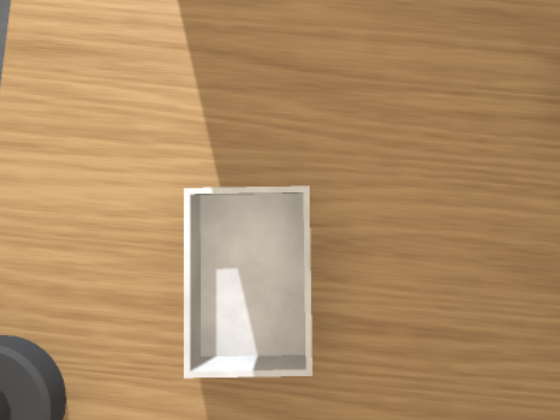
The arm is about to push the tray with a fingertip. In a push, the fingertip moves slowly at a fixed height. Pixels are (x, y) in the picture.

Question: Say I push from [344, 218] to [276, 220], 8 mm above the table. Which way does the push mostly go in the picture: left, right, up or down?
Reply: left

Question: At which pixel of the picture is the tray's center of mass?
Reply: [251, 275]

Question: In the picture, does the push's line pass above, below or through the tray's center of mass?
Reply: Above it

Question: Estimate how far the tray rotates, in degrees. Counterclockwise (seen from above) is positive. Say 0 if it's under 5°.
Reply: 19
